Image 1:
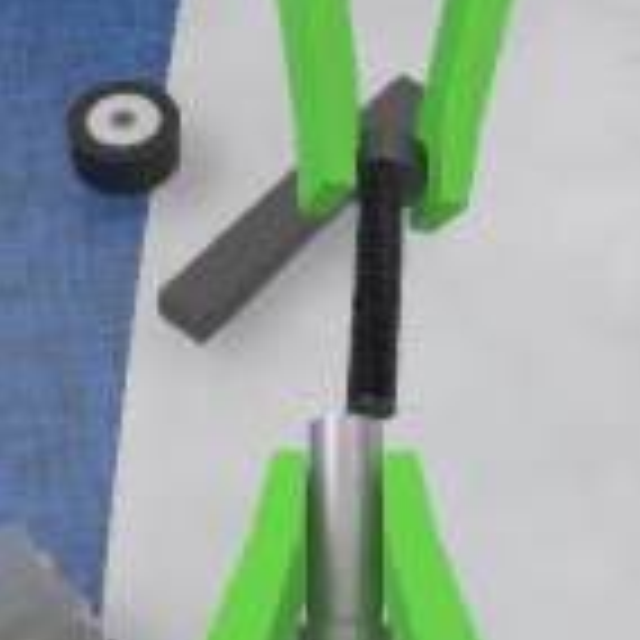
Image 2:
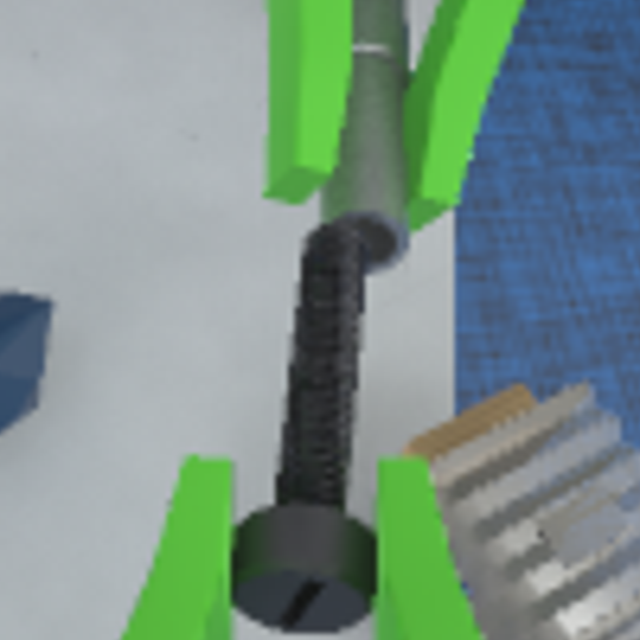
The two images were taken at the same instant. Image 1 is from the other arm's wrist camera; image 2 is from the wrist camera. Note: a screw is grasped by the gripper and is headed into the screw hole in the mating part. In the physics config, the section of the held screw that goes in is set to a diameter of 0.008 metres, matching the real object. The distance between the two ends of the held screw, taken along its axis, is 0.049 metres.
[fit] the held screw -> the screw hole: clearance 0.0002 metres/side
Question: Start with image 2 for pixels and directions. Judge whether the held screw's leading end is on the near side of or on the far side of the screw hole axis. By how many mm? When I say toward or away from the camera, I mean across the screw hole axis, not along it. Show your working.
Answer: Image 2: leading end at (336, 243), screw hole at (364, 243)
Image 1: leading end at (370, 412), screw hole at (345, 426)
Let g be the gap along the axis, d the offset away from image 2's camera, and s the offset to the right in image 2
s ≈ -3.4 mm
In image 2 it looks -0.1 mm out along the axis: 0.71 g + 0.71 d + 0.01 s = -0.1
In image 1 it looks 2.1 mm out along the axis: 0.95 g - 0.29 d + 0.1 s = 2.1
Solving: g = 1.9 mm, d = -2.0 mm
So: 2.0 mm to the near side
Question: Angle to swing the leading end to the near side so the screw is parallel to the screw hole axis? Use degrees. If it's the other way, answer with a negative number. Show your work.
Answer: Leading end at (336, 243)
30 mm back along its center line: (315, 448)
If it were straight, that would be at (337, 440)
The difference has a component of 8.5 px to the far side
At about 5.63 px/mm, that's 8.5 / 5.63 = 1.5 mm
Its rear end leans asin(1.5 / 30) = 3° that way, so its leading end points to the near side
So: -3
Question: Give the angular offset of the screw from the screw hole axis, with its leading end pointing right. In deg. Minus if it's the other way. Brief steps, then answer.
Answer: Leading end at (336, 243)
30 mm back along its center line: (315, 448)
If it were straight, that would be at (337, 440)
The difference has a component of 21.5 px left
At about 9.26 px/mm, that's 21.5 / 9.26 = 2.3 mm
Its rear end leans asin(2.3 / 30) = 4° that way, so its leading end points right
So: 4
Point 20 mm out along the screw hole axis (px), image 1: (345, 306)
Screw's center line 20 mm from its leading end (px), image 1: (376, 297)
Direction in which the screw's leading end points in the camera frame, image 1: [-0.06, 0.88, -0.47]
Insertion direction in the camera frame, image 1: [0.00, 0.92, -0.40]
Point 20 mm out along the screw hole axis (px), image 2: (366, 367)
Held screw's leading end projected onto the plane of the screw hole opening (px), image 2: (336, 231)
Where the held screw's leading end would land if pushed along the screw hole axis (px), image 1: (370, 424)
